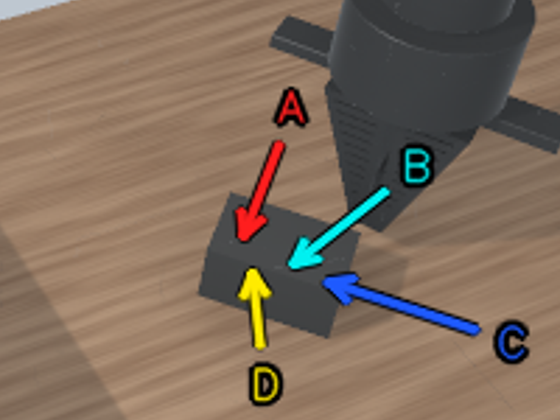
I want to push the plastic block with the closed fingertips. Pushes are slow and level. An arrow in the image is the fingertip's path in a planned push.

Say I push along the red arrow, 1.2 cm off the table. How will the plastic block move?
It slides, and turns counterclockwise by about 25° (seen from above).
